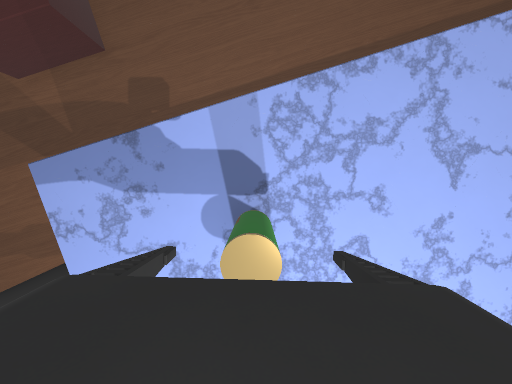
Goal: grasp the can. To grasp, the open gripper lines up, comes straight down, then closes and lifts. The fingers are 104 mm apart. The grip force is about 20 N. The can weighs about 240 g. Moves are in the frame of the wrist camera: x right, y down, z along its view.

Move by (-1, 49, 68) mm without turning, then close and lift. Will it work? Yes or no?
No
